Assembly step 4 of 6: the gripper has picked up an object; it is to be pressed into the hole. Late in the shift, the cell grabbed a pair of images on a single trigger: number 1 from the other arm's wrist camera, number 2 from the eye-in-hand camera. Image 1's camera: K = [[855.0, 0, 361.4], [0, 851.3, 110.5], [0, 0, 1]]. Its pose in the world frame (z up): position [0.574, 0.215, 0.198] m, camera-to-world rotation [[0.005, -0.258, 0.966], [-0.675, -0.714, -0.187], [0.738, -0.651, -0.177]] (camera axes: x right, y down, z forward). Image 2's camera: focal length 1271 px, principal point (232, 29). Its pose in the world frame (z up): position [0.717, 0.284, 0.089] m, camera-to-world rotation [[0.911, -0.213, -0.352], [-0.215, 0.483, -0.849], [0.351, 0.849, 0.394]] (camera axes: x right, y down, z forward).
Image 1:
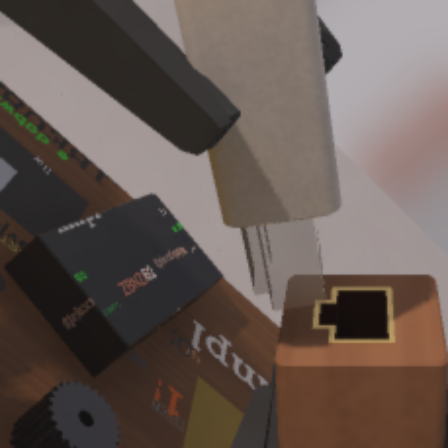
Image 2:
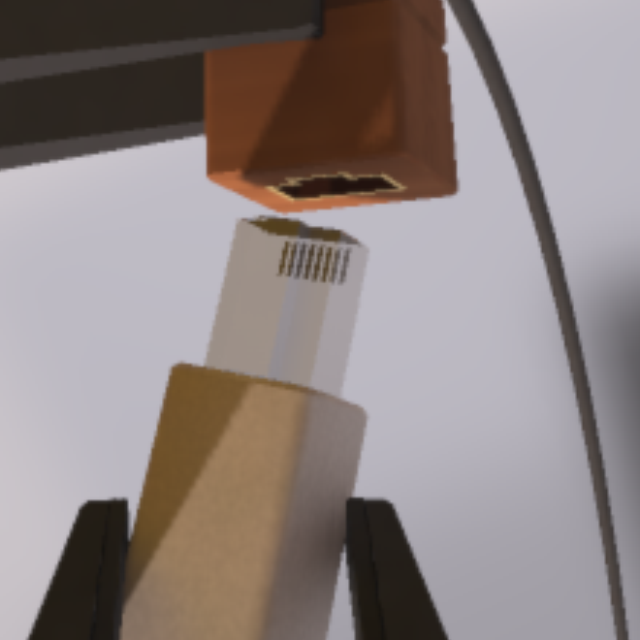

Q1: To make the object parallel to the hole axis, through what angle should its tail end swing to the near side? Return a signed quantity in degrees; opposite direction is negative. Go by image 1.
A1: -13

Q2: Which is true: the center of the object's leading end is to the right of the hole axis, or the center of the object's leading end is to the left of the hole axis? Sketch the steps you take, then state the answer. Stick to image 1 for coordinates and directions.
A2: Tip at (297, 276), hole at (361, 314)
Gap along the axis ≈ 6.0 mm
Pushed straight in, it lands at (298, 317)
Its miss has a component of 63.5 px left
Scale that way ≈ 7.62 px/mm
Offset = 63.5 / 7.62 = 8.3 mm
Final answer: left

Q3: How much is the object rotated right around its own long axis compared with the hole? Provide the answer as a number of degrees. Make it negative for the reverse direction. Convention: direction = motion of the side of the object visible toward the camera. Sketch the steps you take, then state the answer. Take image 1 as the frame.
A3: Across its tip, its midline runs from (263, 281) to (331, 271)
Matched to the hole, that would run from (263, 279) to (331, 274)
So it's rolled about 6° right
Final answer: 6
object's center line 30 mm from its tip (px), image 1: (262, 75)
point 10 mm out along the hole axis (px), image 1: (361, 246)
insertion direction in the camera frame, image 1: [0.00, 0.95, 0.32]
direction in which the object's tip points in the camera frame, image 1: [0.09, 0.85, 0.52]
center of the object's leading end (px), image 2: (303, 232)
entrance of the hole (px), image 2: (336, 187)
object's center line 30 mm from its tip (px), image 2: (236, 550)
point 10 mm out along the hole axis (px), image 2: (340, 282)
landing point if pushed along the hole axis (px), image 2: (301, 172)

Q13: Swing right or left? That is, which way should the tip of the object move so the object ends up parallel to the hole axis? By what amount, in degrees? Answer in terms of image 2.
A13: left, 14°

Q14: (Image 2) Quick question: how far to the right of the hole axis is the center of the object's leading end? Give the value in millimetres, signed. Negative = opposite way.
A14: -3.5

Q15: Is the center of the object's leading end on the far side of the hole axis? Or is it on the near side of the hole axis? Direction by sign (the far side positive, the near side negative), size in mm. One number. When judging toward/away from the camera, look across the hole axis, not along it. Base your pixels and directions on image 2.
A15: -7.6
